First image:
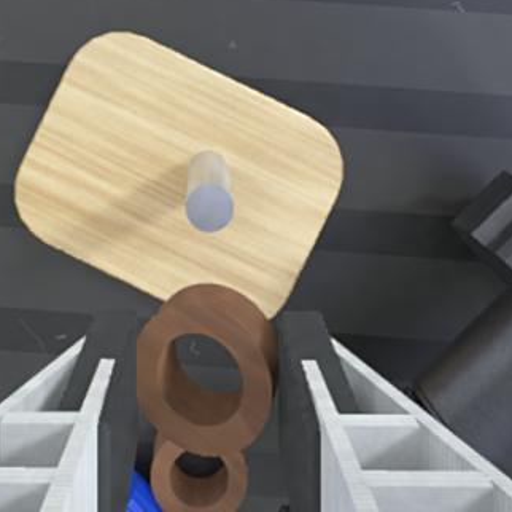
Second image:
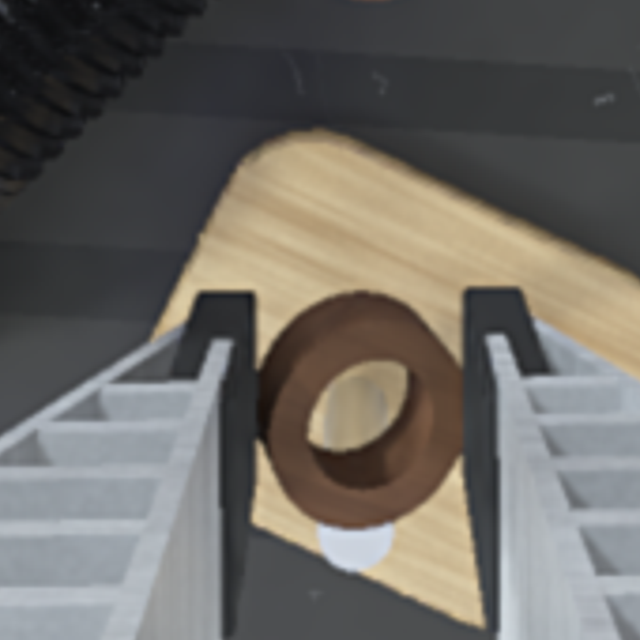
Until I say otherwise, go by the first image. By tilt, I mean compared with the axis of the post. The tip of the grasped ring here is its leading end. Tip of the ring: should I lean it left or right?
Left.
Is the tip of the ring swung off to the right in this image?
Yes.
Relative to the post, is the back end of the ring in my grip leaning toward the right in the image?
No
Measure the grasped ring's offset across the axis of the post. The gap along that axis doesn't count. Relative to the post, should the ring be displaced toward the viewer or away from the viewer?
Toward the viewer
